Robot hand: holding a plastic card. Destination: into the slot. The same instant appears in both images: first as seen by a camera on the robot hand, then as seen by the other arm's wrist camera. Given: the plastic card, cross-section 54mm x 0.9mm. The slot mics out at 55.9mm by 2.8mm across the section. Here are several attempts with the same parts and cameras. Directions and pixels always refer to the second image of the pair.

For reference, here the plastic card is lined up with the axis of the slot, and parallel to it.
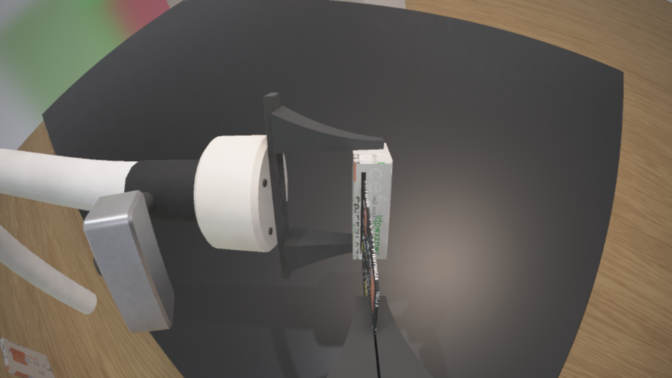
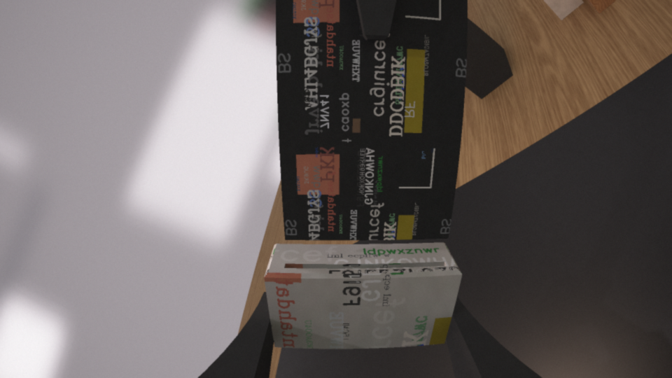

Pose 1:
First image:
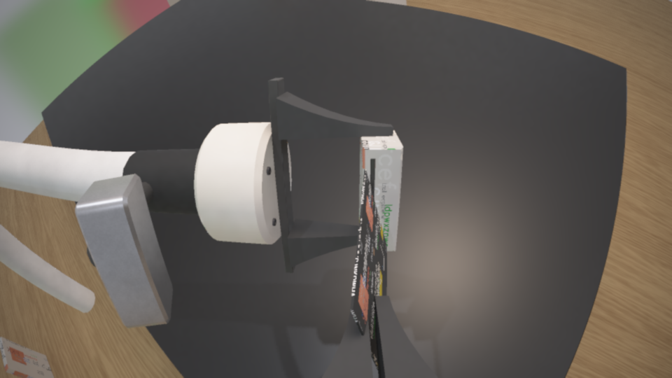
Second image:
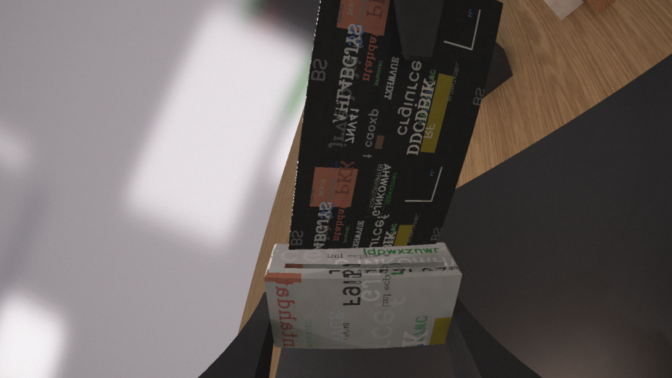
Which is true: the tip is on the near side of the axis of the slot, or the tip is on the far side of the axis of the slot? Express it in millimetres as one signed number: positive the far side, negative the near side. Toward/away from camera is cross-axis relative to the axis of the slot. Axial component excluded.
2
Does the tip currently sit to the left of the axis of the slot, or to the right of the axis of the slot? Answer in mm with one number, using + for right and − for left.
0
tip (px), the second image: (368, 247)
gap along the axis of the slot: 6 mm

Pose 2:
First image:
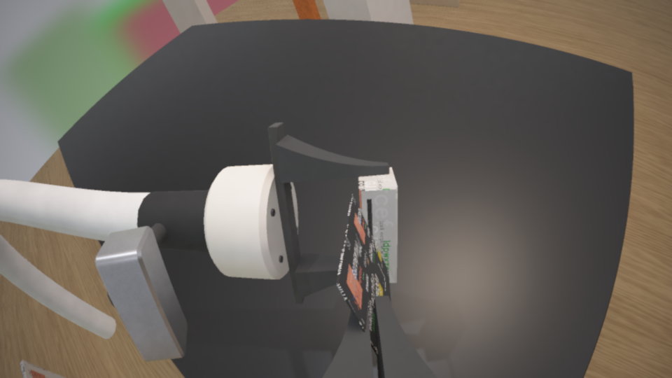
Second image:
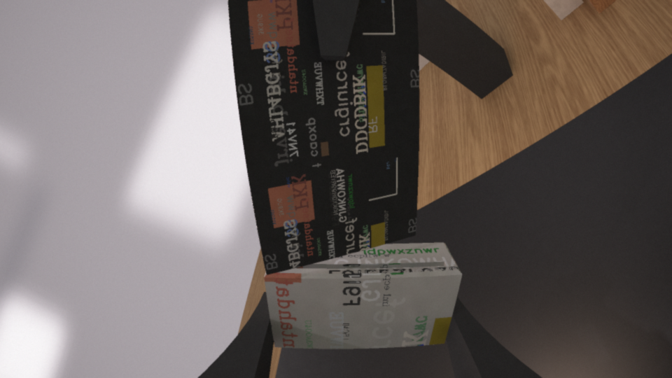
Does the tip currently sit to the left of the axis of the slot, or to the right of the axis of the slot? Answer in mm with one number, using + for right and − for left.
-7
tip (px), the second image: (345, 254)
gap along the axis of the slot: 4 mm

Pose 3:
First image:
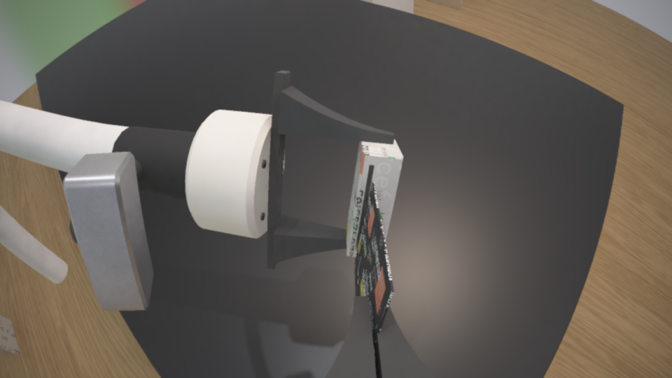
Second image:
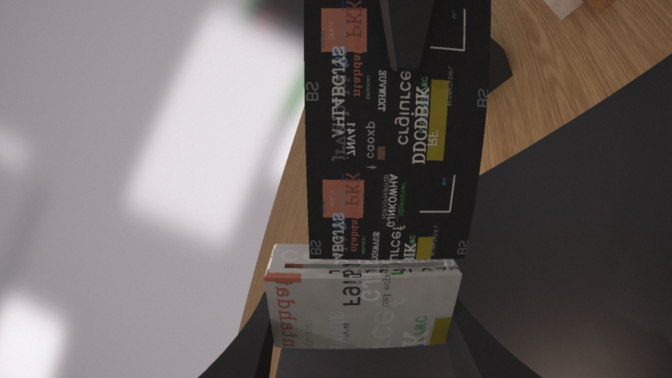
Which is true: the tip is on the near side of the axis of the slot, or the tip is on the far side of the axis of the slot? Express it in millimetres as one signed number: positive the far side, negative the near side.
2
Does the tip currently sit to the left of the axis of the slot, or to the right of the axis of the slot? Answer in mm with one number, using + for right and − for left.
7
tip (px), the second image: (389, 259)
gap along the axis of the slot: 2 mm
